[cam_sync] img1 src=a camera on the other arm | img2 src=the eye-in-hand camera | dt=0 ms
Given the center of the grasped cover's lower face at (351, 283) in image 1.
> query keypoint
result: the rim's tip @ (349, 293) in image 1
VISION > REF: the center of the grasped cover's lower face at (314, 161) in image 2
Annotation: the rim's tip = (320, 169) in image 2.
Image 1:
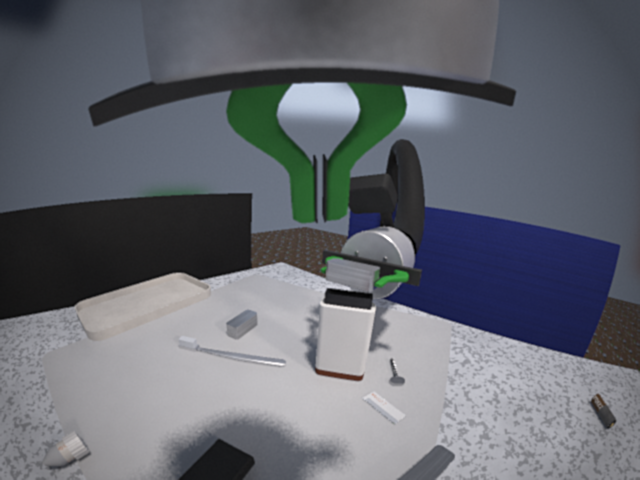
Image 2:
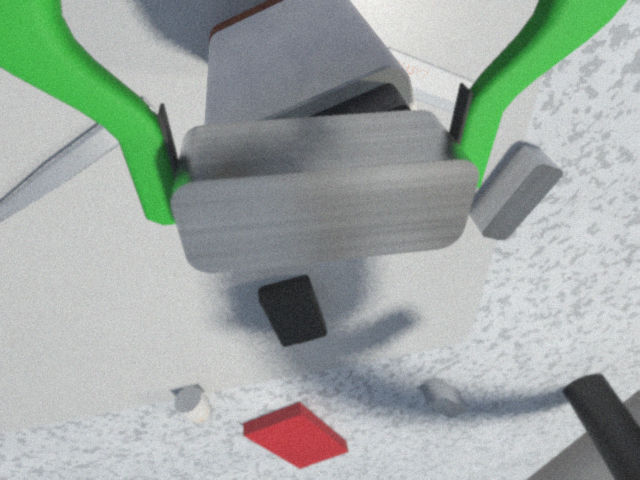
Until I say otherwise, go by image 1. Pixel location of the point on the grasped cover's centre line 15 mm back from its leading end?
(352, 268)
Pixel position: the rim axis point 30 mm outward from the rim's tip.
(352, 263)
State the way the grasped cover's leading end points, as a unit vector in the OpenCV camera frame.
[-0.06, 0.98, 0.18]
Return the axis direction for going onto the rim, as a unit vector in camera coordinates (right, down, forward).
[-0.06, 0.98, 0.21]
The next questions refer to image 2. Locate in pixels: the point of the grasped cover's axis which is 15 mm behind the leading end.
(326, 205)
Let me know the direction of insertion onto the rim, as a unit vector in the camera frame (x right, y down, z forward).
[-0.16, -0.67, 0.72]
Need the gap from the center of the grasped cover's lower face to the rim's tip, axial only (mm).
7 mm
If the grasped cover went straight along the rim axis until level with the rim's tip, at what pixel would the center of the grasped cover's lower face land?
(309, 142)
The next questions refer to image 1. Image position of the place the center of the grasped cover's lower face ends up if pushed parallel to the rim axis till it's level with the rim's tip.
(350, 290)
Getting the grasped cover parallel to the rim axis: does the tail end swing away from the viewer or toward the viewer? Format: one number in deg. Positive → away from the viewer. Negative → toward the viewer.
-2
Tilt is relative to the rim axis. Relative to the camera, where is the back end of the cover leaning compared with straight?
Away from the camera
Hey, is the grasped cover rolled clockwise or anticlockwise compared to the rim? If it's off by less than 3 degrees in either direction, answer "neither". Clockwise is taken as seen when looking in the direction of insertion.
Clockwise
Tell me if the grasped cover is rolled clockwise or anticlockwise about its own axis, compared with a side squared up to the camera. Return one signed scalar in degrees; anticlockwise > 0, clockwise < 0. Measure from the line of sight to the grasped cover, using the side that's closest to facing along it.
-25
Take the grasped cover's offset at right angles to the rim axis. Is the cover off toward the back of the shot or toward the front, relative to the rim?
Toward the back
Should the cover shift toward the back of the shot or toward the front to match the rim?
Toward the front
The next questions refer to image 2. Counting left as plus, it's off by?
1 mm
